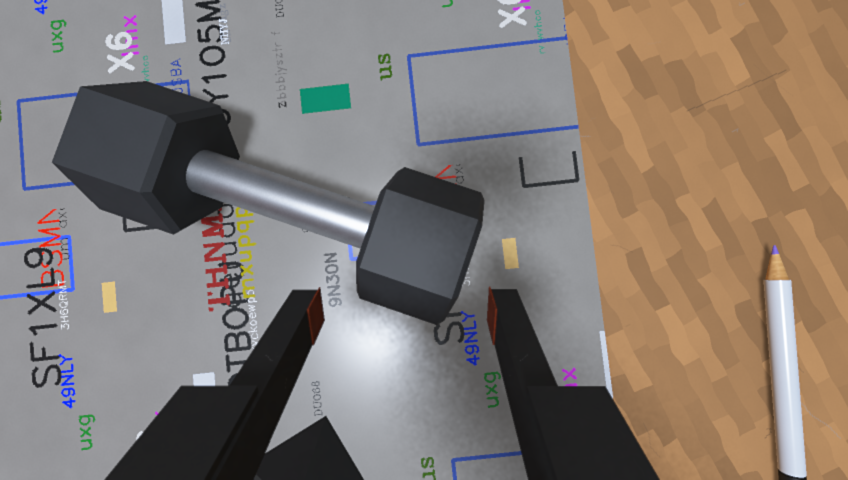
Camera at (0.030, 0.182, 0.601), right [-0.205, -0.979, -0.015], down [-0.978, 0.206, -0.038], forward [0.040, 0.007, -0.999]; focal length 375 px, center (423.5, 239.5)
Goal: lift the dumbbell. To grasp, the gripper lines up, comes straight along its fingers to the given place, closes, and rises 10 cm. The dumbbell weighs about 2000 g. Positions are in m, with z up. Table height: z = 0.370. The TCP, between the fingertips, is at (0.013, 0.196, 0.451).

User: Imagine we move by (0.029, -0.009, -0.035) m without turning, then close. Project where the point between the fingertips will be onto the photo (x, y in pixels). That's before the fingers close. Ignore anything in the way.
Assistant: (416, 233)

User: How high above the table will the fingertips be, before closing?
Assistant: 0.046 m

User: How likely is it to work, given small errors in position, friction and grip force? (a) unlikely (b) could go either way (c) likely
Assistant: a

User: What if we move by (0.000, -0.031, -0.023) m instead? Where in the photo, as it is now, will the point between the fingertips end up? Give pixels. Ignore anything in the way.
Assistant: (475, 283)

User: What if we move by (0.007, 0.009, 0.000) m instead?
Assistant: (380, 291)

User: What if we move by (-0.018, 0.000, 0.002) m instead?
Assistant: (413, 348)

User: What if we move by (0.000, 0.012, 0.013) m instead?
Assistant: (369, 315)
